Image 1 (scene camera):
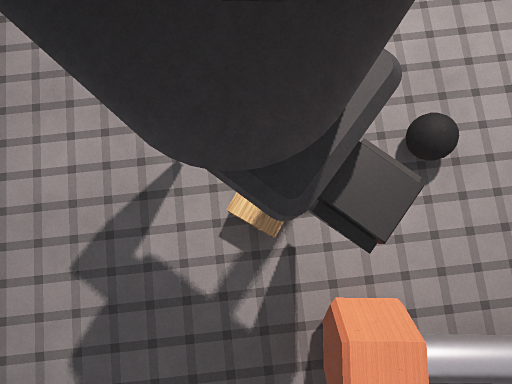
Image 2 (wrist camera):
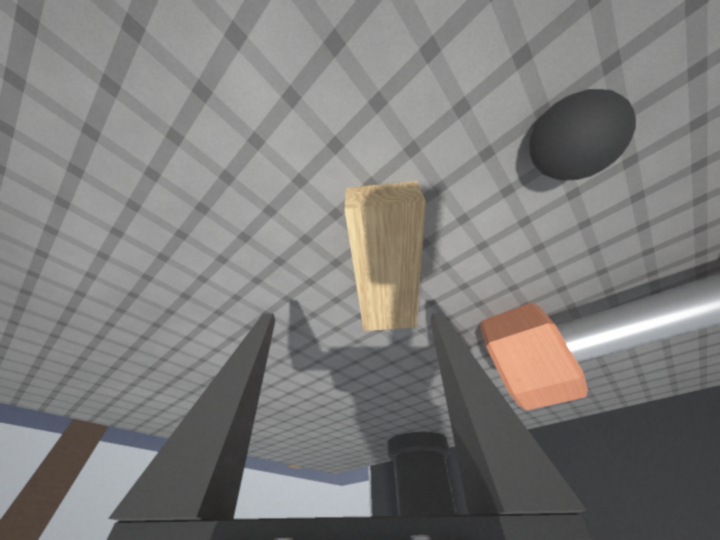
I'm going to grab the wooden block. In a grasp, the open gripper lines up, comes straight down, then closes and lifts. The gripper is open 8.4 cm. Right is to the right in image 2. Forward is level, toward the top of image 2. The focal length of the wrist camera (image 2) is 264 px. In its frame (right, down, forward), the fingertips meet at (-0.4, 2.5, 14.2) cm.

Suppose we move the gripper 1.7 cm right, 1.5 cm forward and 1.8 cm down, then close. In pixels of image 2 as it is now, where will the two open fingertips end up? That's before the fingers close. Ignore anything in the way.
(306, 271) and (459, 272)

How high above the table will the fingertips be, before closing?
1.3 cm

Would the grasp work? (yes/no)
yes
